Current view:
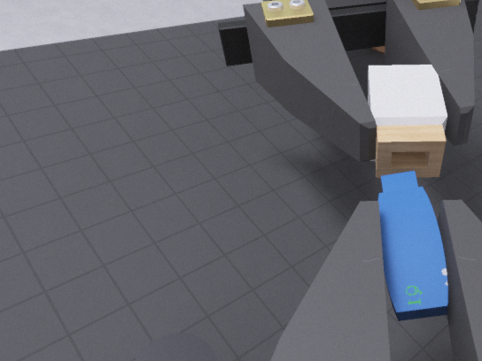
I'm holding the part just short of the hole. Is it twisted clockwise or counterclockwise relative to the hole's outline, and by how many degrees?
Counterclockwise, 8.3 degrees.
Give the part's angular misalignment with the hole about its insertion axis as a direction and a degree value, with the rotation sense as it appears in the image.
anticlockwise 8.3 deg
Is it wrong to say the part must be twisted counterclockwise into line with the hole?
Yes
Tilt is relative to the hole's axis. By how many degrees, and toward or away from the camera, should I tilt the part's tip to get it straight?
6.2 degrees, away from the camera.
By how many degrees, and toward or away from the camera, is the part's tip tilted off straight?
6.2 degrees, toward the camera.
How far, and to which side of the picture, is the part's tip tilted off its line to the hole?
3.2° to the left
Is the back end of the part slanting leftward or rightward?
It slants rightward.
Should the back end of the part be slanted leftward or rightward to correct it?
It should be slanted leftward.
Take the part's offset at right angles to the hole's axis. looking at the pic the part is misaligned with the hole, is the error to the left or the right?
to the left
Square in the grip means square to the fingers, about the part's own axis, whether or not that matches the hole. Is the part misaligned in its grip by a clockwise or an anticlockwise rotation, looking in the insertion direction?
Anticlockwise
